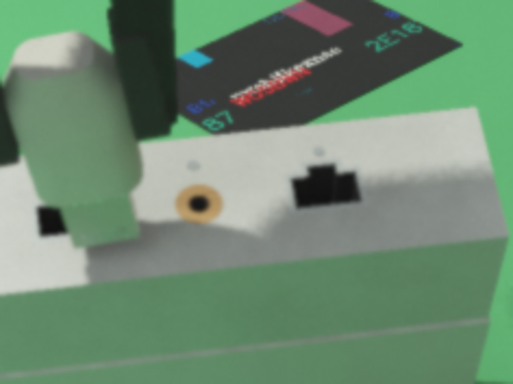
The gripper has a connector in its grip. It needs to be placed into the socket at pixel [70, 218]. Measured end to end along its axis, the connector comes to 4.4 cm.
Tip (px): (105, 228)
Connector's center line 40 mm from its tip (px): (58, 72)
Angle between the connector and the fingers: 0°
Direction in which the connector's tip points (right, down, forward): [0.12, 0.46, 0.88]
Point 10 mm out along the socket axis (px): (66, 183)

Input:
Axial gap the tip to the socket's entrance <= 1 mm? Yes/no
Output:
No
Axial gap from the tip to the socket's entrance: 4.2 mm
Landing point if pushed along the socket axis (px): (106, 242)

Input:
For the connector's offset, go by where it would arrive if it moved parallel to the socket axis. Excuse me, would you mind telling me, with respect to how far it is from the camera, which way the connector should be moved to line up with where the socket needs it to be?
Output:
Farther from the camera

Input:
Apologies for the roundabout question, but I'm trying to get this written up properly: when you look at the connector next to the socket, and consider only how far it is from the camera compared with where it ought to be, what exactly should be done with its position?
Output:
Move it farther from the camera

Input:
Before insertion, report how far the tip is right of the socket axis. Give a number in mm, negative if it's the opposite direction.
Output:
5.7

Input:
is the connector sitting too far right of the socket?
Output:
yes

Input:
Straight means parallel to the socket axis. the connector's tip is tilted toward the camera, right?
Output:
yes

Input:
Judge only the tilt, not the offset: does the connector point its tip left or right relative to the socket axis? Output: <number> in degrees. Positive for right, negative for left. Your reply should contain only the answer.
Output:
7

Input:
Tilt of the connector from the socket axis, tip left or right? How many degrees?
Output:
Right, 7°
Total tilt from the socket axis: 7°
